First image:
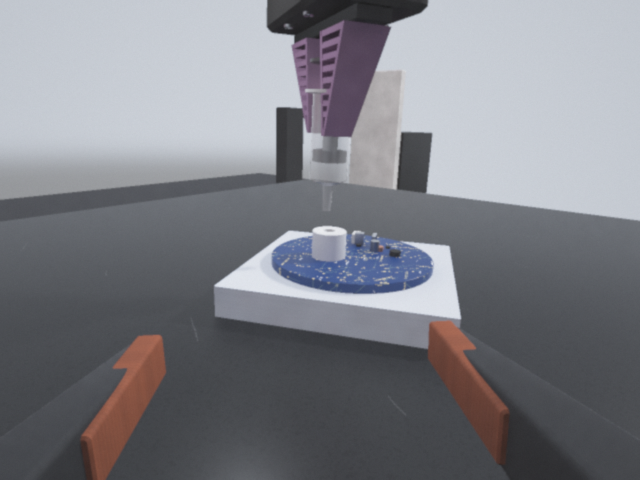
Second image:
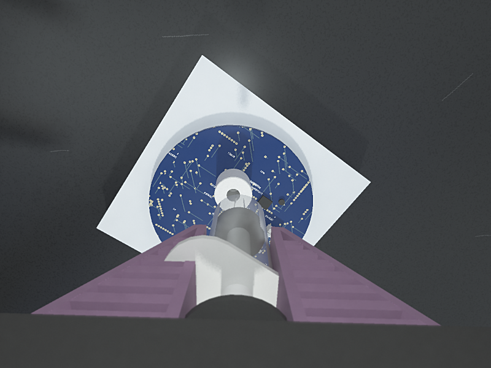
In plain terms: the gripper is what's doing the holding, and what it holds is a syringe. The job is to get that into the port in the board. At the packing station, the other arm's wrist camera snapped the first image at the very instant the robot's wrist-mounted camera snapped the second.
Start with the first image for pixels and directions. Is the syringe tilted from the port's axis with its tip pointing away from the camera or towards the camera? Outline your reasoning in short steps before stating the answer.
If it were straight, the syringe would be seen about 78° from end-on
It's seen about 77° from end-on
Its rear end leans 78 - 77 = 1° towards the camera, so its tip points away from the camera
Final answer: away
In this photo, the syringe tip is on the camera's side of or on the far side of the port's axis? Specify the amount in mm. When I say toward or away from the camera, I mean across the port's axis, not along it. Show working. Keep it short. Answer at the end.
The first image: tip at (326, 210), port at (329, 230)
The second image: tip at (239, 201), port at (233, 195)
Let g be the gap along the axis, d the offset away from the first image's camera, and s the offset to the right in the first image
s ≈ -2.2 mm
In the first image it looks 11.5 mm out along the axis: 0.97 g + 0.25 d = 11.5
In the second image it looks 2.9 mm across the axis (right is positive): 0.92 d - 0.38 s = 2.9
Solving: g = 11.3 mm, d = 2.2 mm
Final answer: far side, 2.2 mm
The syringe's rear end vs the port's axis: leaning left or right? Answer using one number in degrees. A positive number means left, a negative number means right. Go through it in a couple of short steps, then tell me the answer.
Tip at (326, 210)
30 mm back along its center line: (329, 156)
If it were straight, that would be at (328, 156)
The difference has a component of 1.2 px right
At about 1.82 px/mm, that's 1.2 / 1.82 = 0.7 mm
Its rear end leans asin(0.7 / 30) = 1° that way, so its tip points left
Final answer: -1
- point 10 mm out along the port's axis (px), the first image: (330, 213)
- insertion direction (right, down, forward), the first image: [-0.03, 0.96, 0.27]
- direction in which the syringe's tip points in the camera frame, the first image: [-0.05, 0.95, 0.30]
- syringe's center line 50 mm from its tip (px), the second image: (237, 265)
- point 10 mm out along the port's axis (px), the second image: (233, 202)
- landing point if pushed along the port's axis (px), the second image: (239, 193)
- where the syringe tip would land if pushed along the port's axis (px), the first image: (325, 229)
